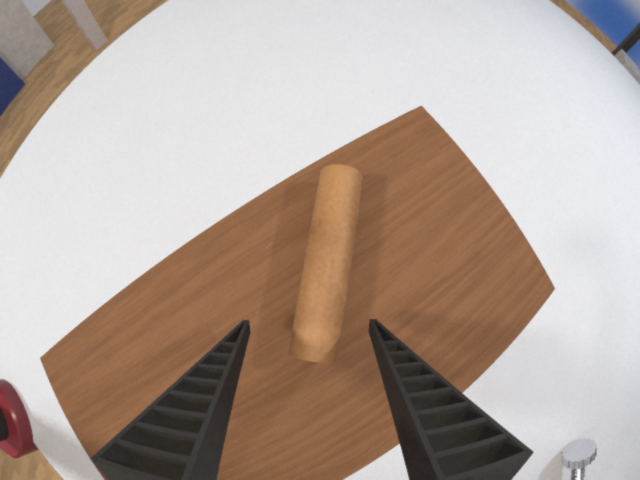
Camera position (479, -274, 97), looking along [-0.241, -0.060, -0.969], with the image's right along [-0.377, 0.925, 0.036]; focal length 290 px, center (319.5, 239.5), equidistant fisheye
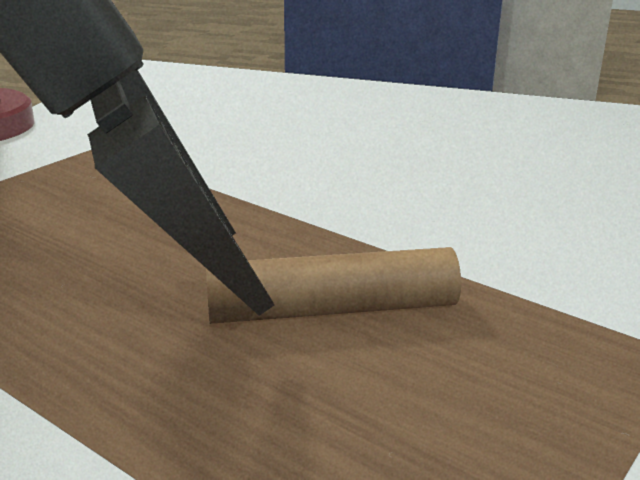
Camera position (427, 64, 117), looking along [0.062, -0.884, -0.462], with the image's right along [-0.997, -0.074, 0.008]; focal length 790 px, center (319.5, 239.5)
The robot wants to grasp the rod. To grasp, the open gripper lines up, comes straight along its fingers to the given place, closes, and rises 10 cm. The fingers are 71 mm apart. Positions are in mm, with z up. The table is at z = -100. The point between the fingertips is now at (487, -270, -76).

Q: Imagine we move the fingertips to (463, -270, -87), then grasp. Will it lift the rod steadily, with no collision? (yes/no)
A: yes

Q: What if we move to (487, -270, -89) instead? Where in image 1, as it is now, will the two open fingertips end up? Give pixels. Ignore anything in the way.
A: (253, 325) and (364, 324)
